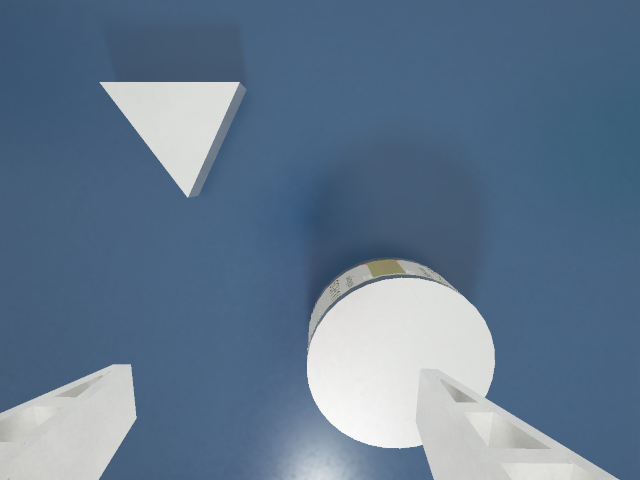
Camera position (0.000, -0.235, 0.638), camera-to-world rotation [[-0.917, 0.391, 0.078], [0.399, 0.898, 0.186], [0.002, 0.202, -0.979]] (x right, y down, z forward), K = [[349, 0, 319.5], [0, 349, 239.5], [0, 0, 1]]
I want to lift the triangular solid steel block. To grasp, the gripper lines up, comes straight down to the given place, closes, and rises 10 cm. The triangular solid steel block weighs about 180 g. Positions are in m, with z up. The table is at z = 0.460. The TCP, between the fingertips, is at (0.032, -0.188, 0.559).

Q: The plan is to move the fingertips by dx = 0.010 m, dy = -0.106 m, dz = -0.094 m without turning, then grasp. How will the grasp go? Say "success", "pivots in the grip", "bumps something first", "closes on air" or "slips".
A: success

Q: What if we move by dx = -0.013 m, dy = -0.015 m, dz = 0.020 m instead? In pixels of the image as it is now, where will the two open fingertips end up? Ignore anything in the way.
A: (98, 367) and (482, 372)

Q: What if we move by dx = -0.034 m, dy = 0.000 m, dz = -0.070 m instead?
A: (283, 264) and (445, 267)

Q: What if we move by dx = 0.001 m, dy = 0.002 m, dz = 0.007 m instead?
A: (116, 418) and (423, 422)

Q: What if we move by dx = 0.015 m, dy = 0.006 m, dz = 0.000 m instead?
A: (93, 431) and (369, 435)

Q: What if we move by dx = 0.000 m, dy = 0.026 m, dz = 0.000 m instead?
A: (182, 472) and (451, 475)

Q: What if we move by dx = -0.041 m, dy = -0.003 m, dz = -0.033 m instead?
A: (287, 279) and (502, 283)

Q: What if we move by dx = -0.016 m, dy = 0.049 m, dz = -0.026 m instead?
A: (281, 442) and (487, 445)
